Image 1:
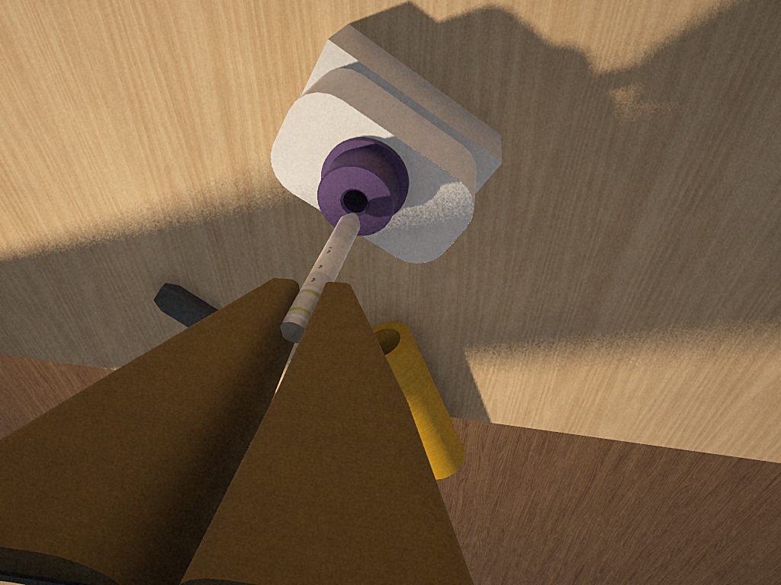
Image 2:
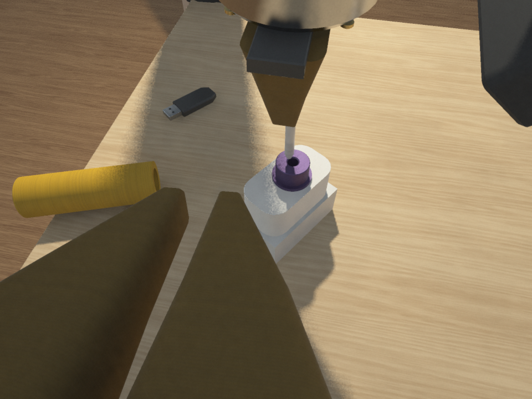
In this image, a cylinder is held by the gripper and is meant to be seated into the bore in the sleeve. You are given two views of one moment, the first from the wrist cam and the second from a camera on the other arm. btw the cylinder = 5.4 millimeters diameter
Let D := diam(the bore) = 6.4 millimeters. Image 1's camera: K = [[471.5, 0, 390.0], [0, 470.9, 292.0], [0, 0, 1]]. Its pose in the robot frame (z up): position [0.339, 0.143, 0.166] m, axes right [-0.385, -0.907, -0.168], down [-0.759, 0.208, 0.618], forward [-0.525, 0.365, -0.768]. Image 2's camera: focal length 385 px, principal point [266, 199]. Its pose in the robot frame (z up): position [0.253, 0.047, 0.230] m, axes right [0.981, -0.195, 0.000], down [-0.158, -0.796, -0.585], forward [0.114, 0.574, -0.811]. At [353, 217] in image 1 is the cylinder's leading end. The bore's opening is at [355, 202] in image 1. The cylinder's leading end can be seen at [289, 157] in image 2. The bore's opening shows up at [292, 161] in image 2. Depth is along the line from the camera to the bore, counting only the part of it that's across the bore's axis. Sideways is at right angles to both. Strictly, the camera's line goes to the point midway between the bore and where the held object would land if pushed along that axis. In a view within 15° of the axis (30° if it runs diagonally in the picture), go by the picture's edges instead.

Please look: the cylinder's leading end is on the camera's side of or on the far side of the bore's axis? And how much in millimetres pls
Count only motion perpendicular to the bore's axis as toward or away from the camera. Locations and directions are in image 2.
0 mm

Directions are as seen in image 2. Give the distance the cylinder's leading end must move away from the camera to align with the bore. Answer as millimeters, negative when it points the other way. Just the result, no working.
0

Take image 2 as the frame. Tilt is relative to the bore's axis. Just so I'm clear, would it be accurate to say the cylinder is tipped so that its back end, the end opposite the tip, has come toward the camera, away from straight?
No

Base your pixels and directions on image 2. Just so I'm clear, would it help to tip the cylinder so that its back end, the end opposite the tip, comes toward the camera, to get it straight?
Yes

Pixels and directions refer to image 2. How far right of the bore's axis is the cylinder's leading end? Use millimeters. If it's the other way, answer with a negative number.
-2
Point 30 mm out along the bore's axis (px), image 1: [322, 271]
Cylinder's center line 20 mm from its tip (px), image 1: [329, 264]
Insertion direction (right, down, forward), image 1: [0.17, -0.62, 0.77]
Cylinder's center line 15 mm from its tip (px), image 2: [290, 137]
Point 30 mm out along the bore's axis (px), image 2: [296, 122]
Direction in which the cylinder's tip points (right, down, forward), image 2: [0.01, 0.62, 0.79]
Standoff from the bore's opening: 3 mm
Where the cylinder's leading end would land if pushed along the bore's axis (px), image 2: [288, 161]
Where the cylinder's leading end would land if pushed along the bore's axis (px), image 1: [356, 211]
